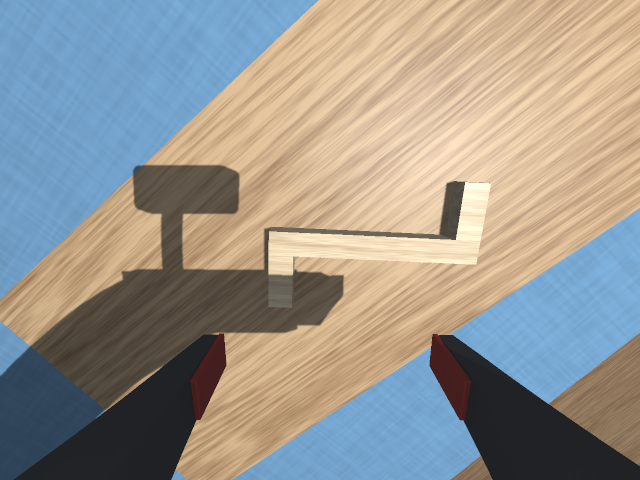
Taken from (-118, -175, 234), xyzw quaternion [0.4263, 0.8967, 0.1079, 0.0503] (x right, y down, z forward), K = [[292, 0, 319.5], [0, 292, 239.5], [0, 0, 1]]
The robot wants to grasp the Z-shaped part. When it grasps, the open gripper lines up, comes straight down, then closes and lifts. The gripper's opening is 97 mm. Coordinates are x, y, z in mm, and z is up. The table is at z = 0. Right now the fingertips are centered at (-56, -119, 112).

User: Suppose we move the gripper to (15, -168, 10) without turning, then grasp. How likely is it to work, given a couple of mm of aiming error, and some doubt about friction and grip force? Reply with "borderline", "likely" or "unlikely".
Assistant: unlikely

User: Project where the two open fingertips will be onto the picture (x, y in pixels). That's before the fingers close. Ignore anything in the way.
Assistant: (166, 301) and (283, 301)

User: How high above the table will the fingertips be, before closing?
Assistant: 10 mm

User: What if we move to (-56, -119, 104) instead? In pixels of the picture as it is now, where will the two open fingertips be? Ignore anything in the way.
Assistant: (230, 339) and (424, 340)

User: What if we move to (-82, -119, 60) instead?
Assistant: (274, 271) and (429, 272)

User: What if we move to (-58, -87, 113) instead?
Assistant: (282, 385) and (482, 385)

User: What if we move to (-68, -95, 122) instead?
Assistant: (278, 375) and (496, 376)

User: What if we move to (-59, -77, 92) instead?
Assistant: (300, 367) and (474, 368)

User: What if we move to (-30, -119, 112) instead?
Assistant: (194, 385) and (392, 386)

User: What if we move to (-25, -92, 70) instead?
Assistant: (252, 366) and (402, 366)

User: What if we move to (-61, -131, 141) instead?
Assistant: (180, 370) and (444, 371)
